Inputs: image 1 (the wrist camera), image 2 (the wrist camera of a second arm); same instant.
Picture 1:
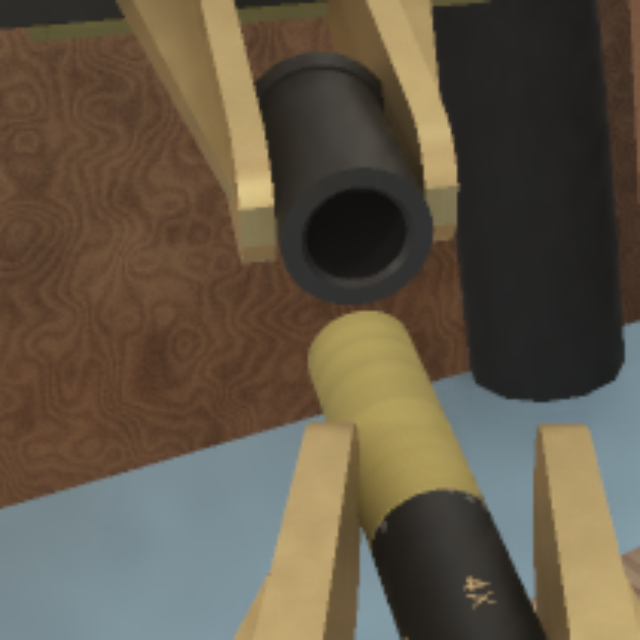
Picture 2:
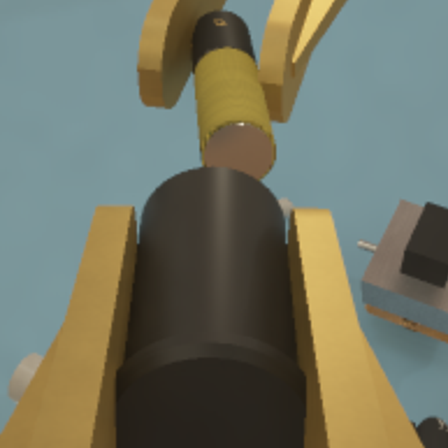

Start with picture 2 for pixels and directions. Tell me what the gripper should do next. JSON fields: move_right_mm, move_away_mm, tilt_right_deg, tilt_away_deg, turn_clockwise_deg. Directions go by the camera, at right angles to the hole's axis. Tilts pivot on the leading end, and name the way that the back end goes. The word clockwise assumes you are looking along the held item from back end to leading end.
{"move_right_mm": -3.4, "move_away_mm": -1.9, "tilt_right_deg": 3, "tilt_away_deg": -3, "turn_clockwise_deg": 0}
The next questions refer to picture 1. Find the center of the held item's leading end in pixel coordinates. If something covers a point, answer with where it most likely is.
(358, 352)
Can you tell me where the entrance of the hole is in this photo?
(357, 238)
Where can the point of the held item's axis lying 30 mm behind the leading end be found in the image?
(444, 568)
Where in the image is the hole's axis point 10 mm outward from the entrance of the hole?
(374, 283)
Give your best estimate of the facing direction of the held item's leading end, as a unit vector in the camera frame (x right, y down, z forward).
[-0.26, -0.50, 0.83]
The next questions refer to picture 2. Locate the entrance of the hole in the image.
(212, 228)
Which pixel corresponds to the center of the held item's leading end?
(238, 154)
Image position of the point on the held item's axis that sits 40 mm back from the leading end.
(221, 46)
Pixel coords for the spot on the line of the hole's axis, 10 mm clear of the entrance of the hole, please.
(213, 182)
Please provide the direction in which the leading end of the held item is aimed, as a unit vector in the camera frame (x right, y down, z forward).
[0.05, 0.40, -0.92]
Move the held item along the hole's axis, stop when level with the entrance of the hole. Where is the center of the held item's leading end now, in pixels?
(241, 241)
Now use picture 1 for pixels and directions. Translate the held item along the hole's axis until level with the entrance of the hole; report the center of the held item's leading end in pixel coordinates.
(327, 255)
